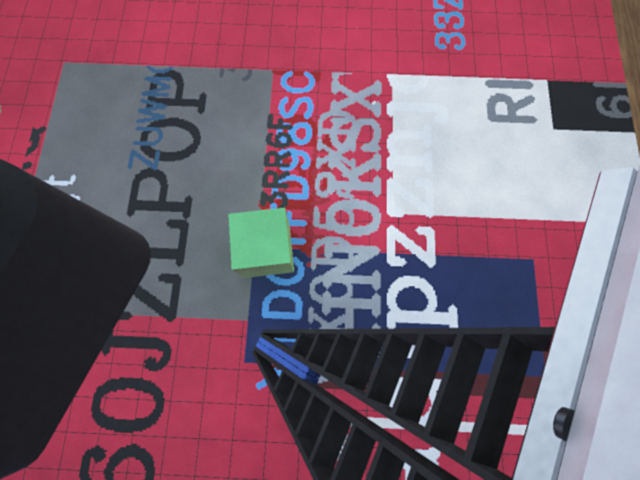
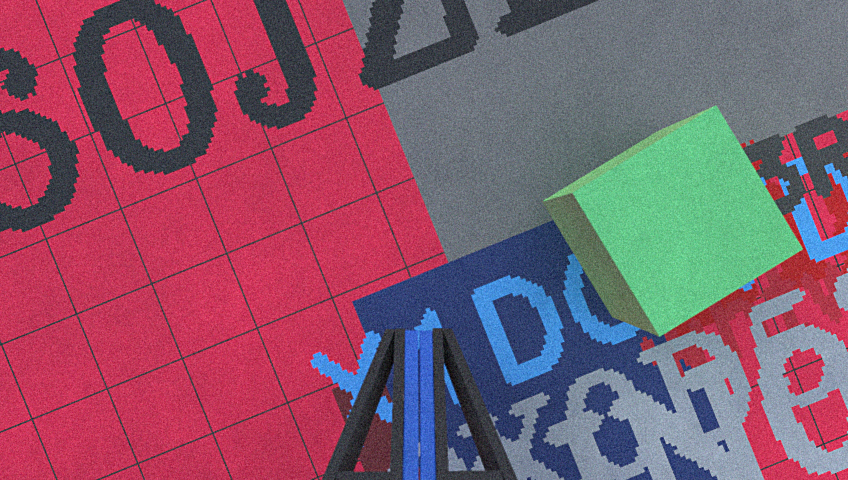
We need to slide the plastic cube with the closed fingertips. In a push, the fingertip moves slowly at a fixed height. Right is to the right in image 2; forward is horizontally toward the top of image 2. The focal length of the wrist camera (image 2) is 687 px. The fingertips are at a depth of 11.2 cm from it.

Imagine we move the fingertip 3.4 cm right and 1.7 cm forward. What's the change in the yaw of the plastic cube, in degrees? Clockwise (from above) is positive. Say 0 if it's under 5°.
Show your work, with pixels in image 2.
The push goes from (418, 342) to (626, 240).
In image 2, it goes mostly right.
The center of mass is at (658, 222).
The push's line passes through the center of mass.
Pushing right, through the center of mass, slides it with almost no turn.
Answer: 0

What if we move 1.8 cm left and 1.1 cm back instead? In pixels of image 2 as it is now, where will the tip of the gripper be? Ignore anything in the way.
(306, 409)

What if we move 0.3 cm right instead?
(439, 342)

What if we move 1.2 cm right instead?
(493, 342)
